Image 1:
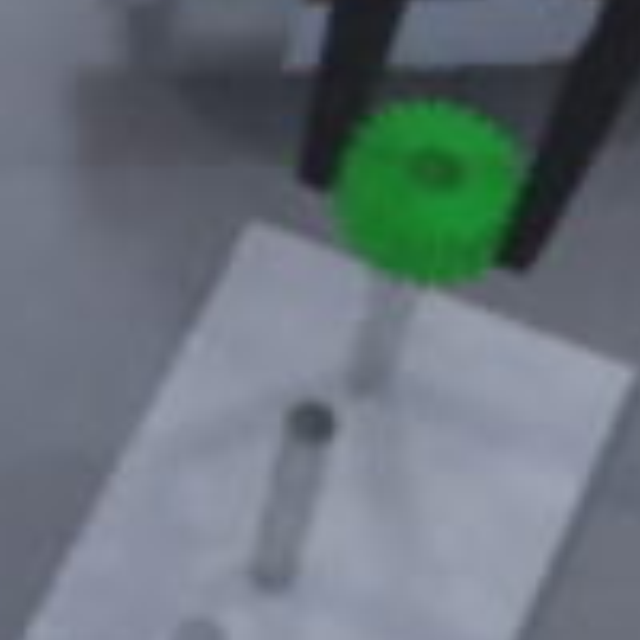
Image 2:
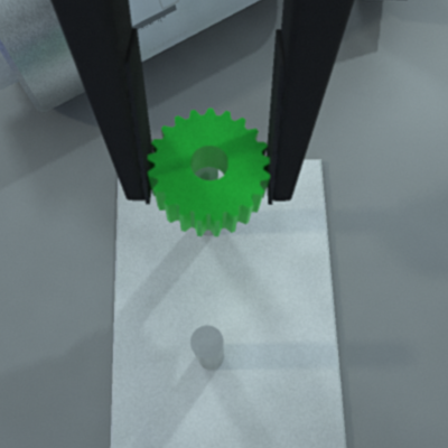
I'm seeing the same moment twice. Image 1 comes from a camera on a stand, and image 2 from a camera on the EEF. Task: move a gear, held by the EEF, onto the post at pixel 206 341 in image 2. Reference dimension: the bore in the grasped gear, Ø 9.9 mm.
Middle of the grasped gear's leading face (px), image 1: (418, 217)
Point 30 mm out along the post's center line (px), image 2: (202, 325)
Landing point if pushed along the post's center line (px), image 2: (209, 195)

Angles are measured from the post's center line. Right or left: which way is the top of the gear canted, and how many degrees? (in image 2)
Right, 2.3 degrees

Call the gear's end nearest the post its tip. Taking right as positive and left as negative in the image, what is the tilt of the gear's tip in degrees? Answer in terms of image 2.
-2.3°
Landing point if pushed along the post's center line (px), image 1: (409, 252)
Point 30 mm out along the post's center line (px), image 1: (340, 313)

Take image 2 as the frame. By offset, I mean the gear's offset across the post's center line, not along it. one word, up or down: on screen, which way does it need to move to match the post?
down

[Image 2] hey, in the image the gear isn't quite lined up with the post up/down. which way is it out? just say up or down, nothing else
up
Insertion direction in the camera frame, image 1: [-0.05, 0.49, 0.87]
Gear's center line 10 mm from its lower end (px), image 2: (209, 168)
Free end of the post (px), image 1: (311, 422)
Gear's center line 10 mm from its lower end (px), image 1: (431, 181)
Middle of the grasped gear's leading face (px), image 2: (208, 183)

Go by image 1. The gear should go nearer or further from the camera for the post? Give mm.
Nearer, 42.1 mm.

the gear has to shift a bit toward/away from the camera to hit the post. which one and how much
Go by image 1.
toward, 42.1 mm
